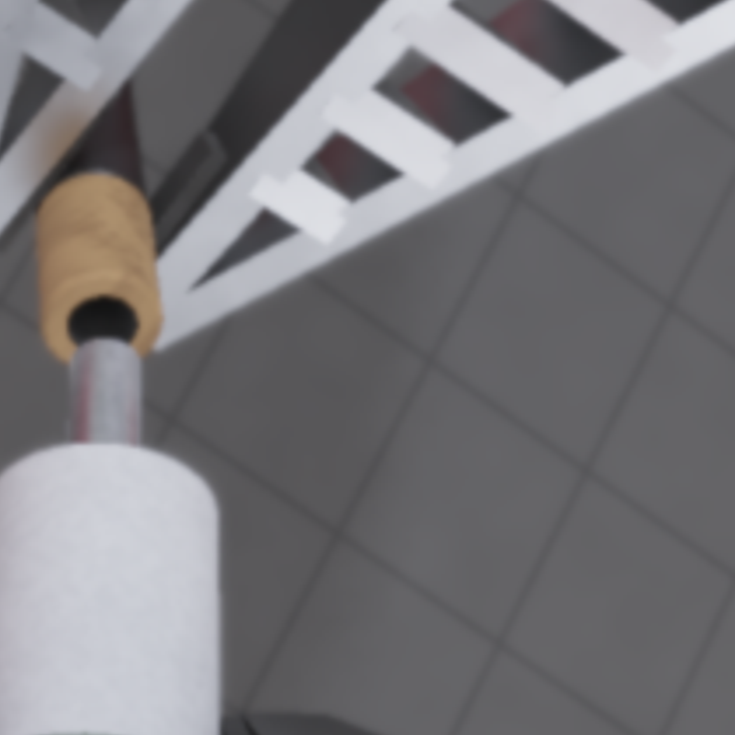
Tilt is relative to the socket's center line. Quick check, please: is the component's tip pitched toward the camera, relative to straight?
Yes
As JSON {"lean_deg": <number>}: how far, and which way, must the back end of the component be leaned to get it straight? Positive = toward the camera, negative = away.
{"lean_deg": 14}
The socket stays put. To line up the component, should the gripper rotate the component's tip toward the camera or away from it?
Rotate the tip 14° away from the camera.
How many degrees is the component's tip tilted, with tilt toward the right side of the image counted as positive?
5°
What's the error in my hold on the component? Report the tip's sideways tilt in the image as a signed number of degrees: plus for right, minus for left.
5°
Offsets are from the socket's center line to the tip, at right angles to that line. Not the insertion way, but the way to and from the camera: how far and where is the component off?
1.8 mm too close to the camera
